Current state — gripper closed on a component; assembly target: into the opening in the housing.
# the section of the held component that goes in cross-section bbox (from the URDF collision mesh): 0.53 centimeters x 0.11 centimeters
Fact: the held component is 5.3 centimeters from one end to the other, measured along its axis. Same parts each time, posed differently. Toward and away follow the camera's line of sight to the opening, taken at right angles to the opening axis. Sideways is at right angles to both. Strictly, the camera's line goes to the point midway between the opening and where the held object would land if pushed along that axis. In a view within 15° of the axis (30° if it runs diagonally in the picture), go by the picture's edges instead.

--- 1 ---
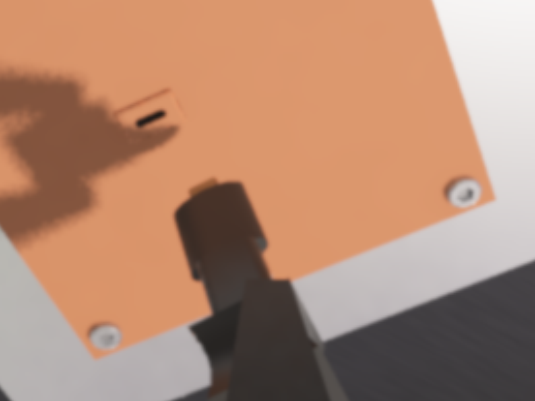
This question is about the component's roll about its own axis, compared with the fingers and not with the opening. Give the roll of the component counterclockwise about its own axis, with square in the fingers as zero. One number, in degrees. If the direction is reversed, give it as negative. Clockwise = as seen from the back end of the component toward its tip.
+24
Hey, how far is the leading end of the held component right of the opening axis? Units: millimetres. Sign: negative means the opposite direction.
+7.5
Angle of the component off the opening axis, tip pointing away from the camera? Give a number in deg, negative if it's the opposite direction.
0
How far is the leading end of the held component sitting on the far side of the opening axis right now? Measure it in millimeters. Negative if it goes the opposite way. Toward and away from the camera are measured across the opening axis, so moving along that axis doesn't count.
+5.1
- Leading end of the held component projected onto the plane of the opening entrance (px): (195, 139)
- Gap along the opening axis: 15.7 mm

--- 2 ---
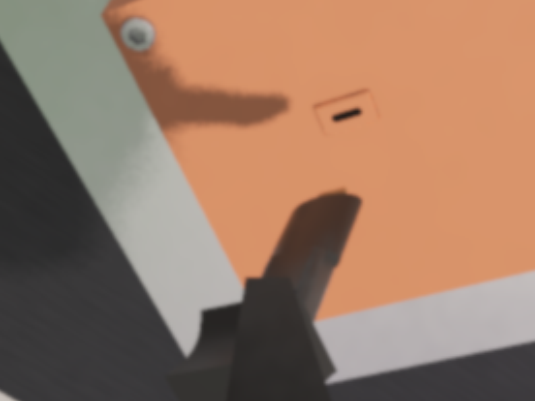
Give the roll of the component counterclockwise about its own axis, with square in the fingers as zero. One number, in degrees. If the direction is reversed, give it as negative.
+28
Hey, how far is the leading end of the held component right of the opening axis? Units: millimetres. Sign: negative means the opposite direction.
-1.1
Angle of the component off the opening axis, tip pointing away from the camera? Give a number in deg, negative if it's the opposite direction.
+1
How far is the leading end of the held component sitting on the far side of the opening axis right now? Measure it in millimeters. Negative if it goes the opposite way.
+0.5
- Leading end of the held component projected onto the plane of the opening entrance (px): (340, 116)
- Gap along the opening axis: 26.1 mm

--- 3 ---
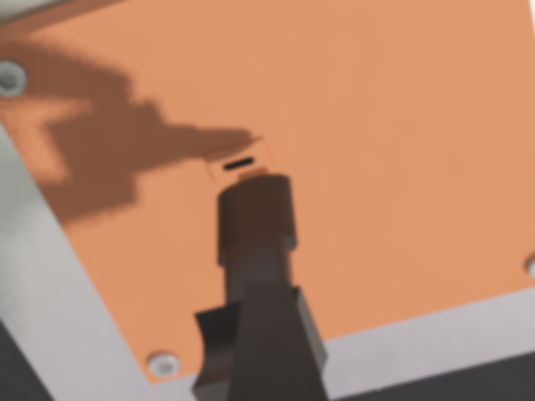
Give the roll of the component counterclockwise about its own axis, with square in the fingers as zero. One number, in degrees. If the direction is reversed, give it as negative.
+20
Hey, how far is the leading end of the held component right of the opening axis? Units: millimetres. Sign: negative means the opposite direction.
+2.3
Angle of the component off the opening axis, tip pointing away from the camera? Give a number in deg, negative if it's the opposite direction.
0
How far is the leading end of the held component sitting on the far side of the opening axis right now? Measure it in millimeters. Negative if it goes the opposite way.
-3.0
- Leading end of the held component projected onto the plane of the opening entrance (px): (251, 148)
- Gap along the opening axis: 7.3 mm

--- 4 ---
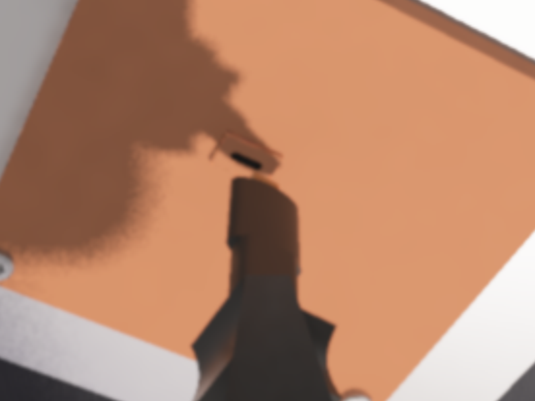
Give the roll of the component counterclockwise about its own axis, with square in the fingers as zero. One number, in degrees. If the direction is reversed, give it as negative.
-30
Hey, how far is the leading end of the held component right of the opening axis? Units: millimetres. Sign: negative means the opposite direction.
+3.2
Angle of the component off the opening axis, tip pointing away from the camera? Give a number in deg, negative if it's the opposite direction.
+1
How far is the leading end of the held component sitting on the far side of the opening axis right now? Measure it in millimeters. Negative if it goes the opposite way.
+1.8
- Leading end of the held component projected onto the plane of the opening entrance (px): (264, 170)
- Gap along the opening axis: 3.0 mm

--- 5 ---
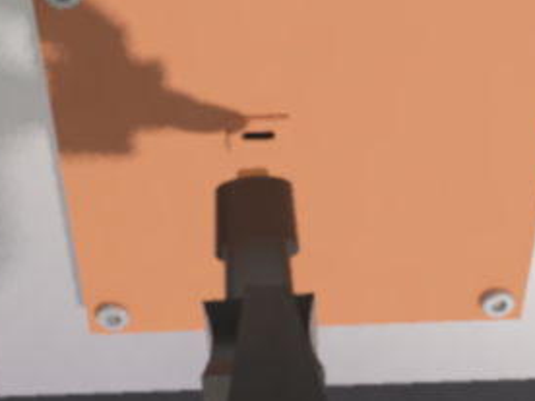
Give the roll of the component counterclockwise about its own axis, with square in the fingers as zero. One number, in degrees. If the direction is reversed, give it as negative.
+5
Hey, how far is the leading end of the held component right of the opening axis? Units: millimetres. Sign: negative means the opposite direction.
-1.4
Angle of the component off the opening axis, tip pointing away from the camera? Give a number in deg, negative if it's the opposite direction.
0
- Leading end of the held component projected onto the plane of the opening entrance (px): (250, 135)
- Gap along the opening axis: 11.0 mm

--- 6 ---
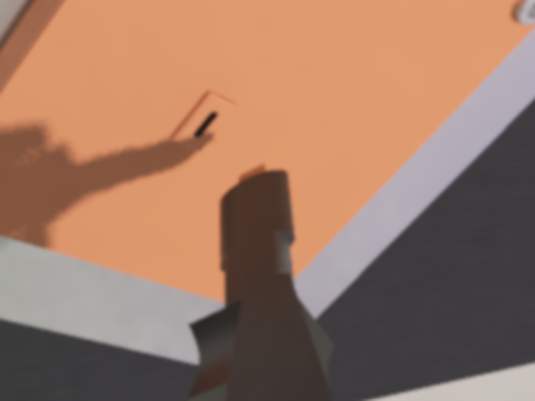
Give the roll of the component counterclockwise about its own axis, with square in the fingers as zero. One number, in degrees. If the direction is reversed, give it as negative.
+32
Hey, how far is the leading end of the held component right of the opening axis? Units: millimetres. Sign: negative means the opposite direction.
+3.0
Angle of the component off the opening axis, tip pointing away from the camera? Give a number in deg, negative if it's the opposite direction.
+16
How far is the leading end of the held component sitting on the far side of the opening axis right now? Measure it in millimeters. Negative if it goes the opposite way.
+4.5
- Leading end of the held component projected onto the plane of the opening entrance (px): (230, 132)
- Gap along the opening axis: 10.7 mm

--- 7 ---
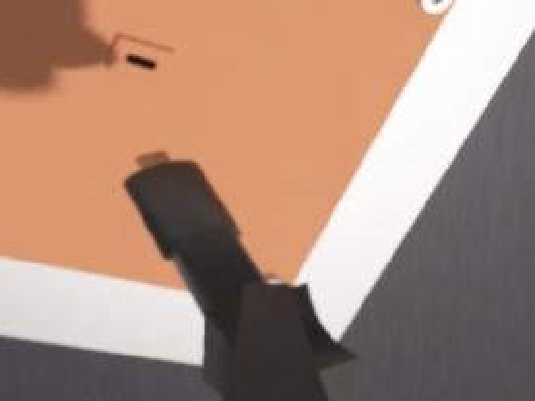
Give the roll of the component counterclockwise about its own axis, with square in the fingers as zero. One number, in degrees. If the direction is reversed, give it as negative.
0
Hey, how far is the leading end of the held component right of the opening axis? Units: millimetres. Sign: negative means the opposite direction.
-4.6
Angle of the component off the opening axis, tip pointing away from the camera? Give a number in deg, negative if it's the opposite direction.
-9
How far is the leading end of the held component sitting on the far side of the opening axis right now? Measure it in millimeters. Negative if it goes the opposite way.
+4.5
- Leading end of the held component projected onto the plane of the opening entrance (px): (125, 93)
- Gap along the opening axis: 21.1 mm

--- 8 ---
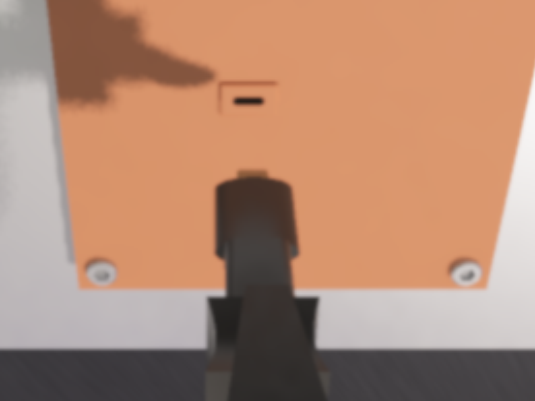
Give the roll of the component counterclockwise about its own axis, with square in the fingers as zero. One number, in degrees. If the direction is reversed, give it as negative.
0
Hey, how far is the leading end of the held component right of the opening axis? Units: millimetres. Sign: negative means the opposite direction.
0.0
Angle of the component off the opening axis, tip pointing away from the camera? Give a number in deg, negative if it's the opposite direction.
0
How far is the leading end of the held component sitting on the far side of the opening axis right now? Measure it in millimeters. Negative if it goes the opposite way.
0.0
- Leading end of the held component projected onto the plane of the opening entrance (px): (248, 101)
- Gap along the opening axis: 23.7 mm
